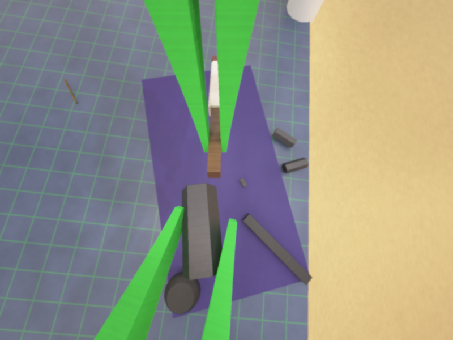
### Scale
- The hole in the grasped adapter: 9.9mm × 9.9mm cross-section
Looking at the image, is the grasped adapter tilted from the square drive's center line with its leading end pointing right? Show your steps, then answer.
Leading end at (199, 188)
30 mm back along its center line: (201, 241)
If it were straight, that would be at (194, 241)
The difference has a component of 7.2 px right
At about 1.89 px/mm, that's 7.2 / 1.89 = 3.8 mm
Its tail end leans asin(3.8 / 30) = 7° that way, so its leading end points left
Answer: No
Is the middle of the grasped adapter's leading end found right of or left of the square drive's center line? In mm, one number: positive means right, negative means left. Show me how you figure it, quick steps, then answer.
Leading end at (199, 188), square drive at (214, 175)
Gap along the axis ≈ 14.1 mm
Pushed straight on, it lands at (200, 167)
Its miss has a component of 13.6 px left
Scale that way ≈ 1.46 px/mm
Offset = 13.6 / 1.46 = 9.3 mm
Answer: -9.3
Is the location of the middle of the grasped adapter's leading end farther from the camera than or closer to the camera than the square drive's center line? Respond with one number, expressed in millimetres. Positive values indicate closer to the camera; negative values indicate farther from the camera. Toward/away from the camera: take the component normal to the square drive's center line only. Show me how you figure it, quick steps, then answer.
Leading end at (199, 188), square drive at (214, 175)
Gap along the axis ≈ 14.1 mm
Pushed straight on, it lands at (200, 167)
Its miss has a component of 6.5 px closer to the camera
Scale that way ≈ 0.63 px/mm
Offset = 6.5 / 0.63 = 10.3 mm
Answer: +10.3
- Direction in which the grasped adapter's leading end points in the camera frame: [-0.12, -0.92, 0.37]
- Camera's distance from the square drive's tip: 11.2 cm
